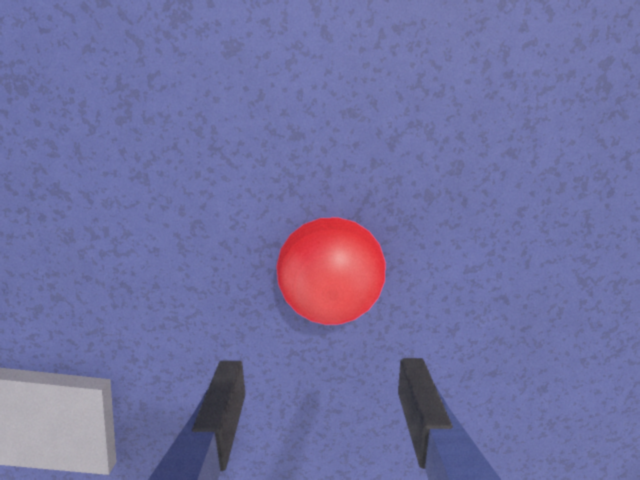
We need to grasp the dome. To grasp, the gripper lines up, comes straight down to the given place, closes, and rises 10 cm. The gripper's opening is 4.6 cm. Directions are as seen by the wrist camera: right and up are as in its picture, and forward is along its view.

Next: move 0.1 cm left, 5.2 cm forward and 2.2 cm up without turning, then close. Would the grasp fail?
Yes

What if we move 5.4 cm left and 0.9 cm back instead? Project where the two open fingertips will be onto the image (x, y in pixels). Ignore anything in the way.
(37, 390) and (206, 388)

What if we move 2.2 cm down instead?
(244, 449) and (398, 447)

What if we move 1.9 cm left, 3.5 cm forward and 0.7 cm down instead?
(215, 360) and (331, 359)

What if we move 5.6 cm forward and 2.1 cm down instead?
(270, 374) and (371, 373)

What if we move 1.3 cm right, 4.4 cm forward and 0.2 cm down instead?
(298, 342) and (407, 341)

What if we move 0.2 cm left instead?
(238, 377) and (392, 375)

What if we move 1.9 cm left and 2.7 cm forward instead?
(208, 349) and (331, 348)

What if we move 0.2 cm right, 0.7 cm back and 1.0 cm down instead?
(246, 423) and (411, 421)
